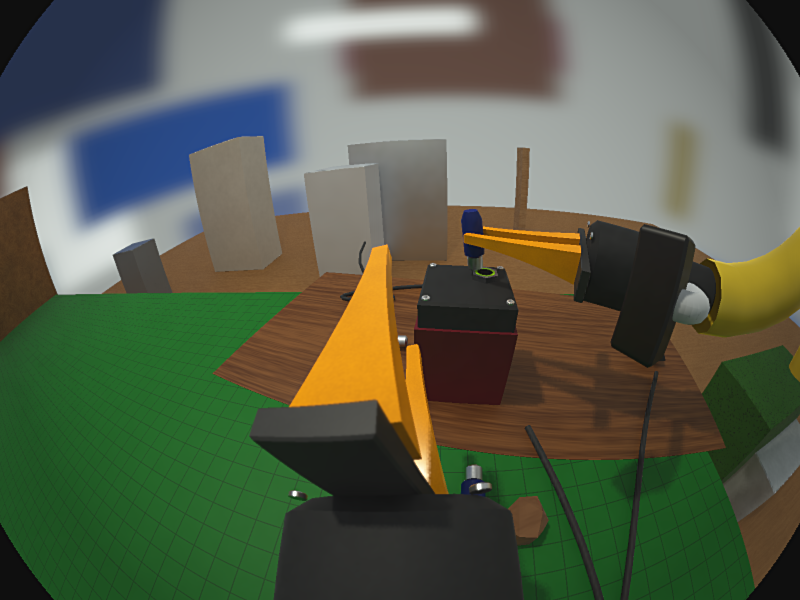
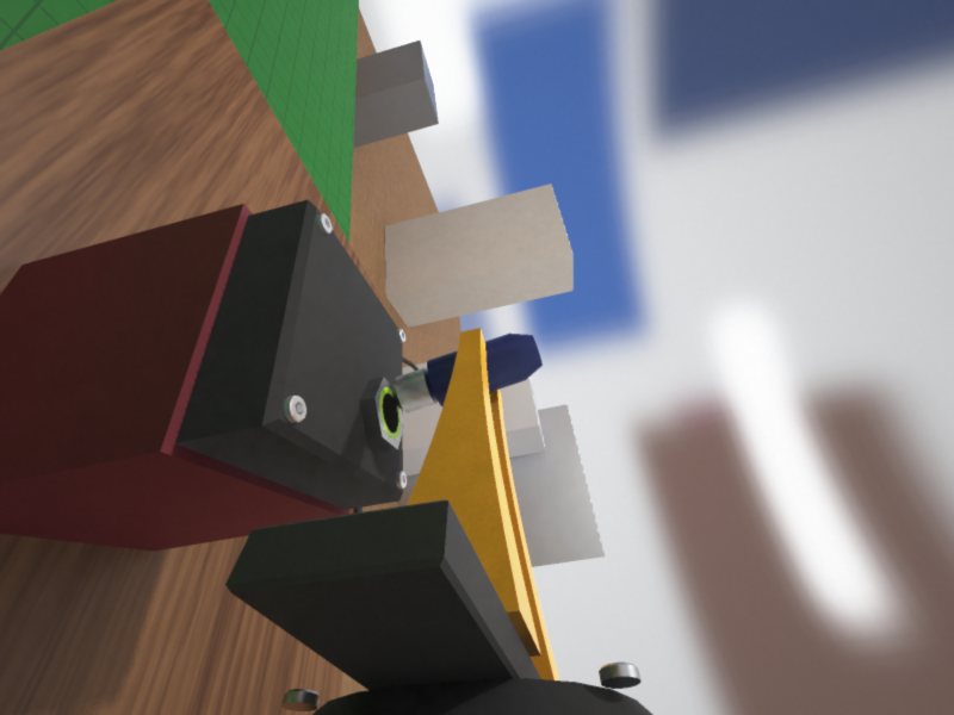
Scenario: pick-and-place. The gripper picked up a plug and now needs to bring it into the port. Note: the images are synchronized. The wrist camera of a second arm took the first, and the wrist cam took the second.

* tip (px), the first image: [475, 268]
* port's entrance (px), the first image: [485, 271]
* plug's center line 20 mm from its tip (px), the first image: [473, 246]
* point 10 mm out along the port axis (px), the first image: [485, 260]
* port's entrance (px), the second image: [390, 413]
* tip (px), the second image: [397, 396]
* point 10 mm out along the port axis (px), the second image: [420, 407]
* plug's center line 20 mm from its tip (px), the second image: [452, 378]
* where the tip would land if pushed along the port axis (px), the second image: [395, 396]
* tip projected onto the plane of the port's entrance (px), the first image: [475, 269]
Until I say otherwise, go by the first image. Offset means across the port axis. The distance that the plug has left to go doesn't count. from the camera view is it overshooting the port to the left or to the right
to the left
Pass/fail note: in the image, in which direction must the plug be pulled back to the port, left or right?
Right
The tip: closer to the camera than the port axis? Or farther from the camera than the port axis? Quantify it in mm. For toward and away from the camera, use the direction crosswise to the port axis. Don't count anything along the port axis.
3 mm farther
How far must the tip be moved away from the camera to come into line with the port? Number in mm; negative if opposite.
-3
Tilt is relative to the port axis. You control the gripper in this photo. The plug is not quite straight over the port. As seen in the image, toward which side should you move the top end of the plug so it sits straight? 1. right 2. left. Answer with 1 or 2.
1
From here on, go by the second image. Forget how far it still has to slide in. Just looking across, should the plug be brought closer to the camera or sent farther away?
closer
